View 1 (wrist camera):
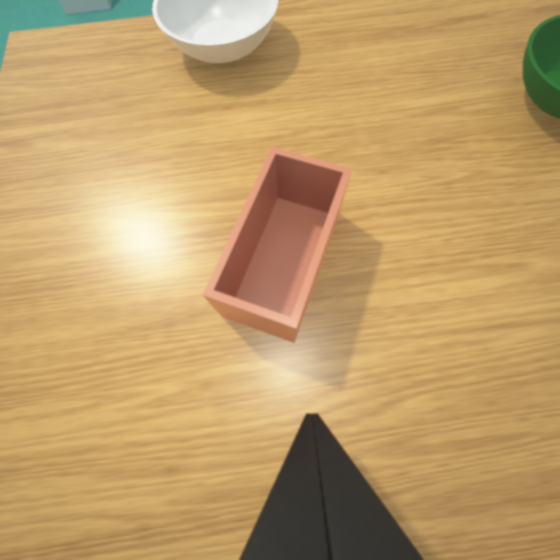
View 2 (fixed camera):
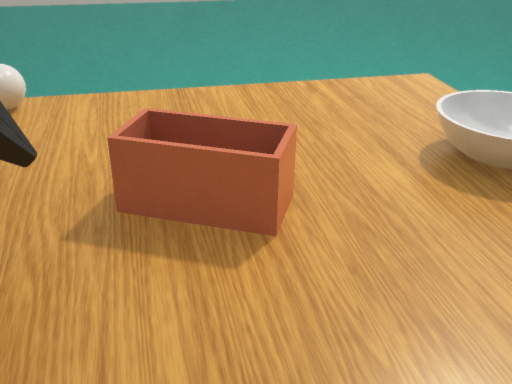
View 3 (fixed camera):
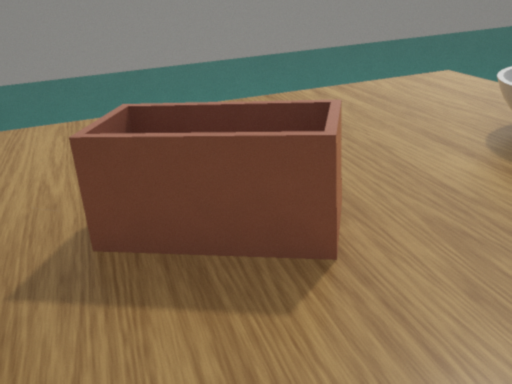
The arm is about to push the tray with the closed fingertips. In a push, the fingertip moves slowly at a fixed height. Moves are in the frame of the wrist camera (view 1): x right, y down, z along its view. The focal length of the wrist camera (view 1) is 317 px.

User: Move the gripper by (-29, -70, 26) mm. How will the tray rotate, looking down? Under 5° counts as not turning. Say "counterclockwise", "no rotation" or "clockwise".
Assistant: clockwise

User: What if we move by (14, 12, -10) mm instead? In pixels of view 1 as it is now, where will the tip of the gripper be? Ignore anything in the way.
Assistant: (347, 458)

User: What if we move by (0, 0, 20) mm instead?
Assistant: (307, 401)
